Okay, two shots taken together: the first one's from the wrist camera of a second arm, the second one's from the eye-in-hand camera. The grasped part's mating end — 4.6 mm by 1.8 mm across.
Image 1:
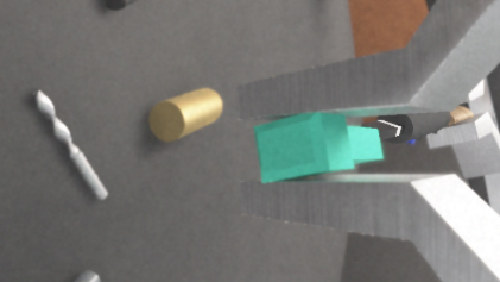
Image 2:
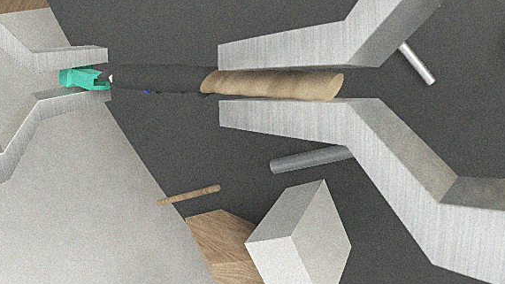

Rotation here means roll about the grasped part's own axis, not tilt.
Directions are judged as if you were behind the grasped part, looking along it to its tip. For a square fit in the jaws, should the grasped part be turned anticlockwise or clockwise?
clockwise
